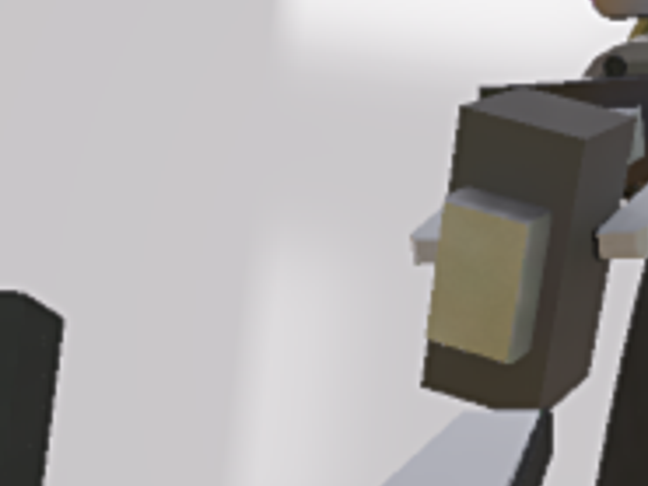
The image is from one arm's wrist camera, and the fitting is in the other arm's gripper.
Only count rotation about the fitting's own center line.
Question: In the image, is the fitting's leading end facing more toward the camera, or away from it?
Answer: Toward

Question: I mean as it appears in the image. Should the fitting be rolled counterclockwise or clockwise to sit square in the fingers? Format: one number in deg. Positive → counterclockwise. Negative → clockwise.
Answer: +17

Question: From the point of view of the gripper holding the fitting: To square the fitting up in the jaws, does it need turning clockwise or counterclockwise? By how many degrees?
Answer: 17° clockwise

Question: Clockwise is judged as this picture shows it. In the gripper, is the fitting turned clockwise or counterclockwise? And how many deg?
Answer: 17° clockwise
